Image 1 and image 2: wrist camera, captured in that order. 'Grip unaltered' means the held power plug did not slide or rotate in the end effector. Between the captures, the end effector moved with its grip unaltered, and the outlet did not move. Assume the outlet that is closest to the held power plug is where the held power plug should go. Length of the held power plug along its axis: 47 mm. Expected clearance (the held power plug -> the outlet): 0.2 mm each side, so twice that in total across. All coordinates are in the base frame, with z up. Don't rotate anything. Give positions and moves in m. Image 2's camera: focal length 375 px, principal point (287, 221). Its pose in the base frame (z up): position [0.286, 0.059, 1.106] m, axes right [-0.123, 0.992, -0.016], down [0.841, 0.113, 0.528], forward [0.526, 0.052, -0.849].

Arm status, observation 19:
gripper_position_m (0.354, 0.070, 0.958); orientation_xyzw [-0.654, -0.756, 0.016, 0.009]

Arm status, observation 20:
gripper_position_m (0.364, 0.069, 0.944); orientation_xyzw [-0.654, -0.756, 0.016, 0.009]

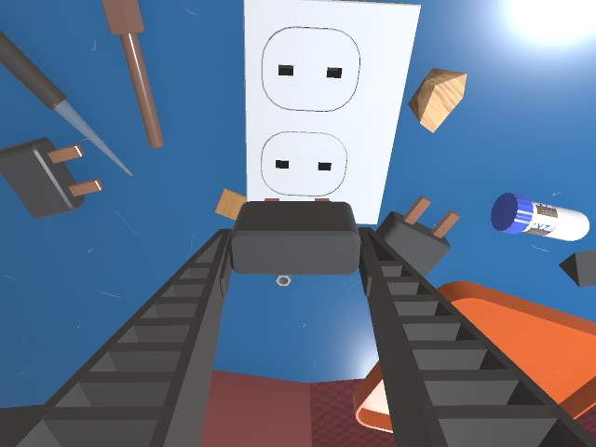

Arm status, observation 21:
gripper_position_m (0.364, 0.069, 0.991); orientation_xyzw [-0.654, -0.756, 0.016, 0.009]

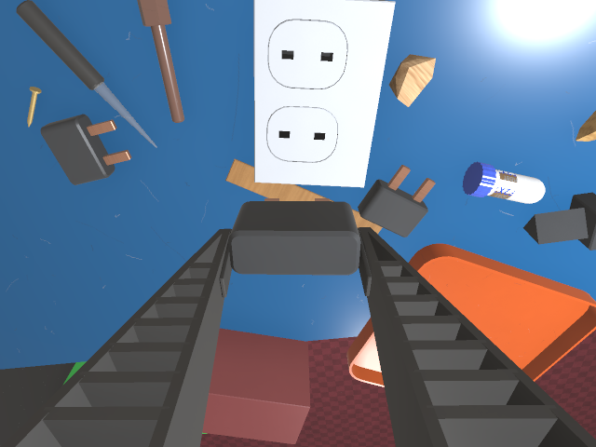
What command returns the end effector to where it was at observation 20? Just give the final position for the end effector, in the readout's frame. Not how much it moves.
(0.364, 0.069, 0.944)
